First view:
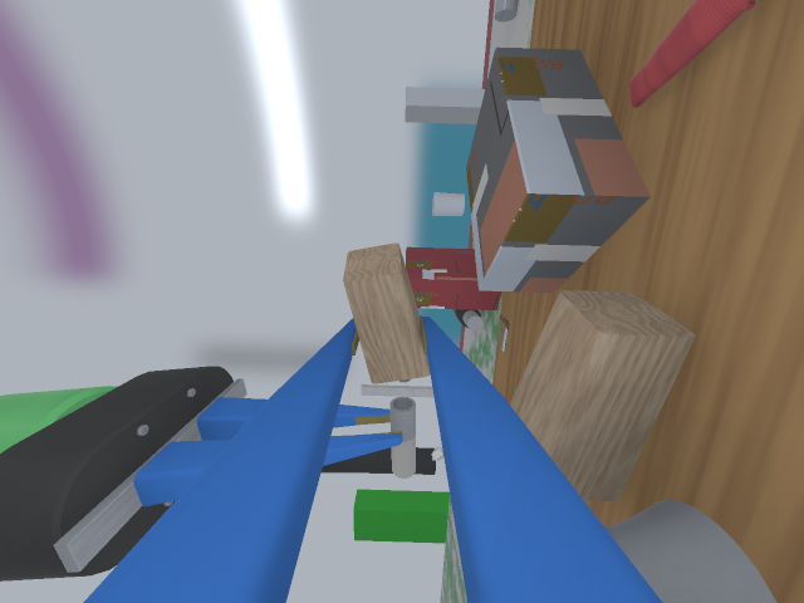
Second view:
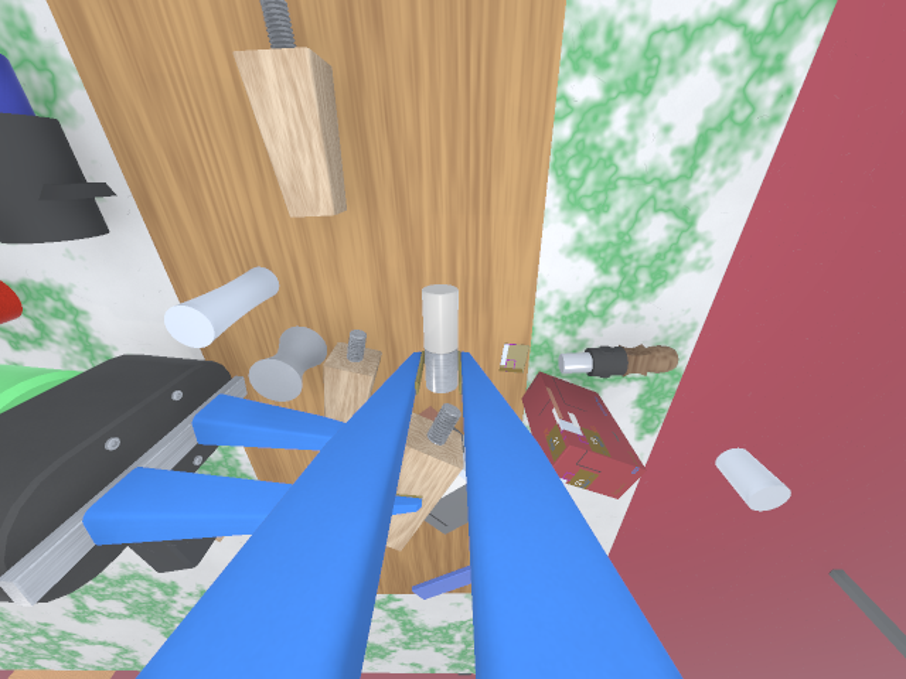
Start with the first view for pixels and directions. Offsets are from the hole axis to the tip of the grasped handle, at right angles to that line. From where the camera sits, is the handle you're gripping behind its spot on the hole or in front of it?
Behind

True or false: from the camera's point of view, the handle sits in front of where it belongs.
False

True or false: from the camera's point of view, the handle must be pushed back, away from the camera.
False

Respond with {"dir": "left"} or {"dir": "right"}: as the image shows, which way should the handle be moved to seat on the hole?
{"dir": "left"}

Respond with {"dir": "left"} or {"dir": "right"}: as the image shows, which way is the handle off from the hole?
{"dir": "right"}

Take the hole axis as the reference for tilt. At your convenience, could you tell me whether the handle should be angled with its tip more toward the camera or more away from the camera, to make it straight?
Toward

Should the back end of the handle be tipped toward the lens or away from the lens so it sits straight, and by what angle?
Away from the lens, 27°

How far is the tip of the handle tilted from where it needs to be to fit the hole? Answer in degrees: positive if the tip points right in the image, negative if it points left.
+9°

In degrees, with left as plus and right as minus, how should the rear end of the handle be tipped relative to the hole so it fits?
-9°
